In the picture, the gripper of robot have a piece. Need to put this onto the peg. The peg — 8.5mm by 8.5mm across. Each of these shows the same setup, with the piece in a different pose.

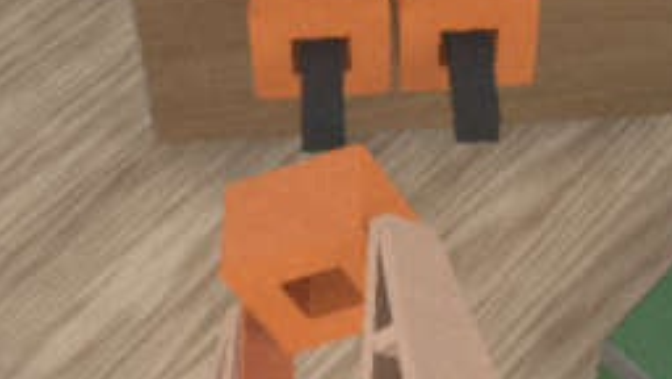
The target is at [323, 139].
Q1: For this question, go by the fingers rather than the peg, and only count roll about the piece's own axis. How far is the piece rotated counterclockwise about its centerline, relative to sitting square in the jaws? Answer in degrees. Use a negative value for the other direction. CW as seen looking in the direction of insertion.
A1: -26
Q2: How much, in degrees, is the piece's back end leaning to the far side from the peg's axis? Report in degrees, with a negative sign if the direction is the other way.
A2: -6
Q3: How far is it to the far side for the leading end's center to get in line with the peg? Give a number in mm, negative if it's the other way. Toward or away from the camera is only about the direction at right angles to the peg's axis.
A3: 0.2
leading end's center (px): [326, 206]

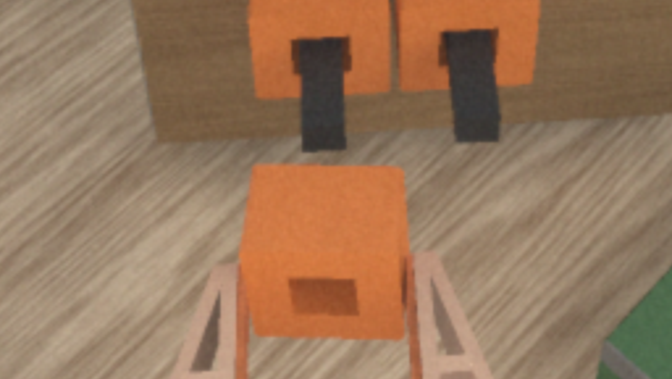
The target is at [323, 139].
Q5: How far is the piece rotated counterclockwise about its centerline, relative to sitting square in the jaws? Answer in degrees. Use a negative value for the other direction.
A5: 3
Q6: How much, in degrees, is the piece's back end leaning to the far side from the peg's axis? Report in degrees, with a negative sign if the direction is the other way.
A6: -3
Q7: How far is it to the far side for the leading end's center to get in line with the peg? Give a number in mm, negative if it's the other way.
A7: -4.3
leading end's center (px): [332, 209]

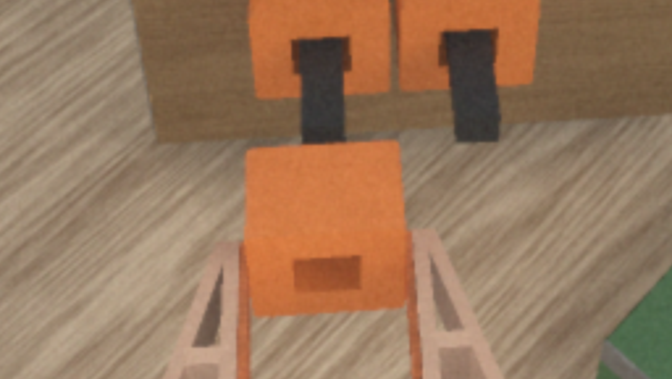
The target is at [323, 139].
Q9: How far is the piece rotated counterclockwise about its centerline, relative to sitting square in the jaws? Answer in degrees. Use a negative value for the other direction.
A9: 0
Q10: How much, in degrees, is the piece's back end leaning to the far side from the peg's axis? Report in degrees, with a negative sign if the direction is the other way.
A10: 0
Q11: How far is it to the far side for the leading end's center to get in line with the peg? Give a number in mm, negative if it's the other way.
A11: 0.0
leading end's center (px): [325, 185]

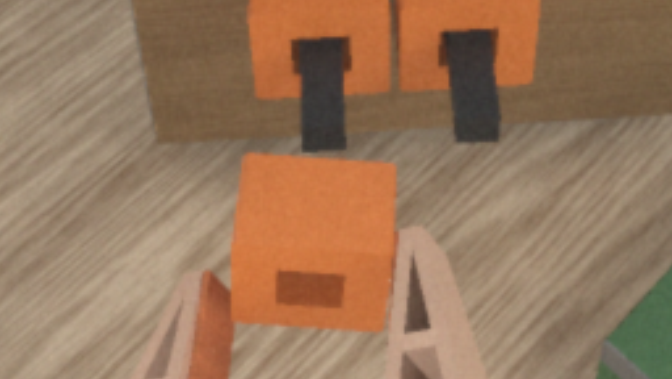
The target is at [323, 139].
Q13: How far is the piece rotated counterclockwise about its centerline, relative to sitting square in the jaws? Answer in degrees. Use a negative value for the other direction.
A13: -28
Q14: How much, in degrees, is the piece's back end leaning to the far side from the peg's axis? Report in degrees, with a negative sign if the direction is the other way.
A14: 0
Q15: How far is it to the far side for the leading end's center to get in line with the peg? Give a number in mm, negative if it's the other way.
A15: -0.3
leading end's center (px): [317, 198]

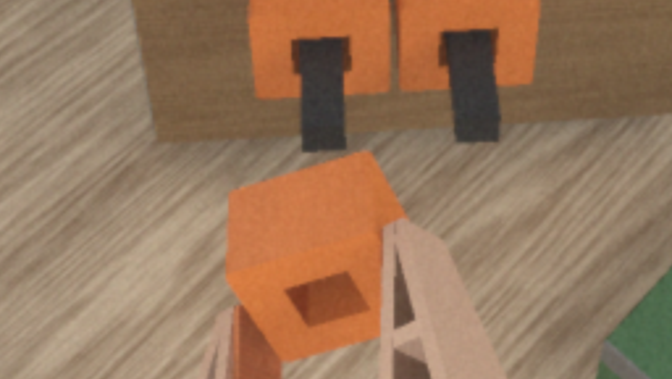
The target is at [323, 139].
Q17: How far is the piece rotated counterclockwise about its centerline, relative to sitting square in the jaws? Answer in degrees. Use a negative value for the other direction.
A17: -22
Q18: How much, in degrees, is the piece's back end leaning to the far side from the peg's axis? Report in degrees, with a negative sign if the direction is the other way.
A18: -8
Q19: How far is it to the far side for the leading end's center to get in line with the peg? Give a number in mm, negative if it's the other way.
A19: -2.6
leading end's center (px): [325, 215]

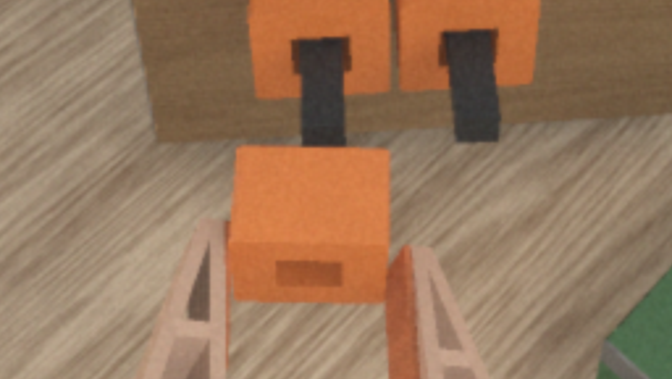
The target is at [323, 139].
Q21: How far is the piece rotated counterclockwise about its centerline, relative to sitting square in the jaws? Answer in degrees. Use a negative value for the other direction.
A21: 19
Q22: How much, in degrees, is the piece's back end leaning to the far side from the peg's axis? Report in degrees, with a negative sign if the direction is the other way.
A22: 7
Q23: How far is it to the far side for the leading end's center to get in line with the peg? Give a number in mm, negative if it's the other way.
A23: -0.1
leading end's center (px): [313, 179]

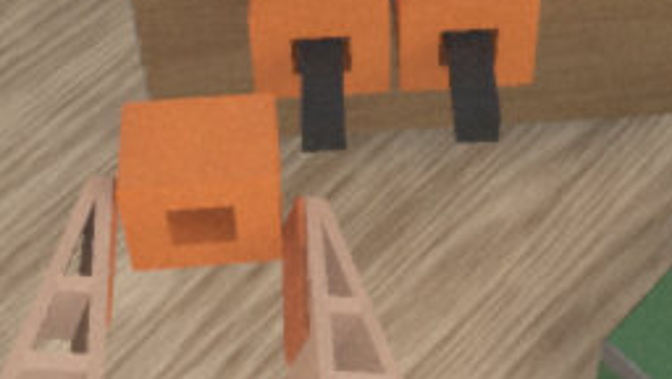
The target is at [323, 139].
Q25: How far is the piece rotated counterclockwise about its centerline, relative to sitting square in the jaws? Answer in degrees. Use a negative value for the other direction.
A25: 18
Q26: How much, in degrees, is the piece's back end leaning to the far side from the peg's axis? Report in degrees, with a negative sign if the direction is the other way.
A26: 0
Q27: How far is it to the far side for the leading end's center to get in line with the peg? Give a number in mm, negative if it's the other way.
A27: 3.2
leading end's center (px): [204, 139]

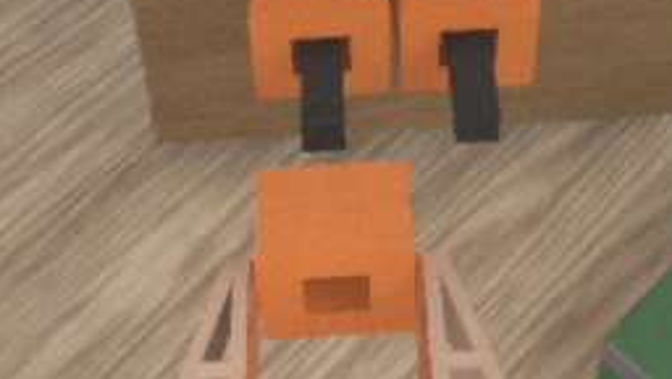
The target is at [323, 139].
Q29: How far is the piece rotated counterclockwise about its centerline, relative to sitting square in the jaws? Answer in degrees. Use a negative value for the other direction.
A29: 2
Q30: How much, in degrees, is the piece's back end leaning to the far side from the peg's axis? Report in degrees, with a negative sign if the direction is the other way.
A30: -2
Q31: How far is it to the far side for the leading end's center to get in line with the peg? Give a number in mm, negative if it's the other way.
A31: -4.6
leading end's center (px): [334, 206]
